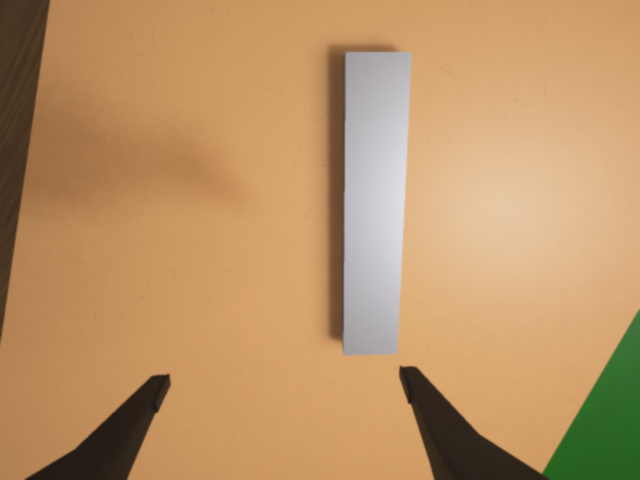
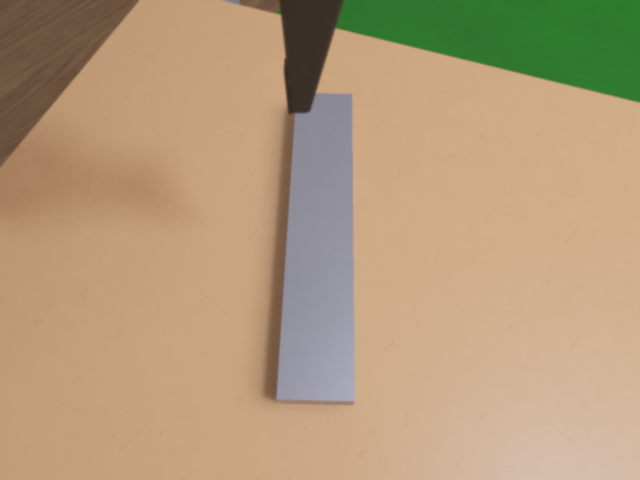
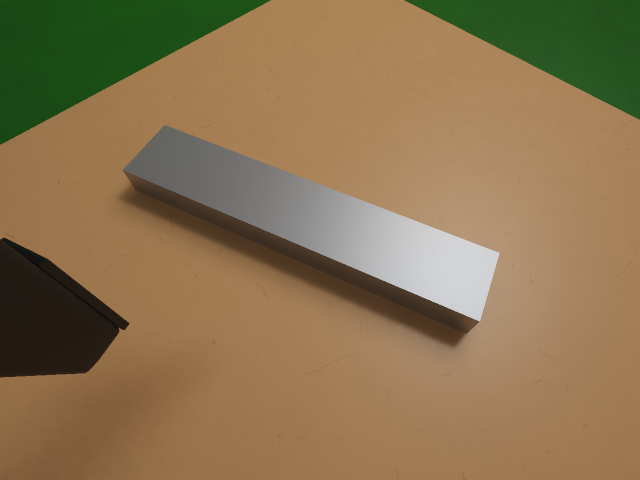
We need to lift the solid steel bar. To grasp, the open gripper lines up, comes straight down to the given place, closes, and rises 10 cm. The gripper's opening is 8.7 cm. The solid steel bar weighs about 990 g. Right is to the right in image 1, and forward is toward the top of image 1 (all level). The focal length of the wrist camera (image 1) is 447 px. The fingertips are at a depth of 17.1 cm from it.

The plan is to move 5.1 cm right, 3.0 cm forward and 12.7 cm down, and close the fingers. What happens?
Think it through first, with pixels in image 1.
Open fingertips: (304, 217) and (440, 214)
Their height above the table: 1.1 cm
Way in: clear.
The fingers overlap it by 0.7 cm from their tips.
Width at the pads: 3.6 cm
Once gripped, the pads press on it head-on.
Weight: about 990 g
Center of mass: (372, 215), 0.1 cm horizontally from the middle of where it's gripped
The pads can hold that.
Answer: It's held firmly, and lifts cleanly.
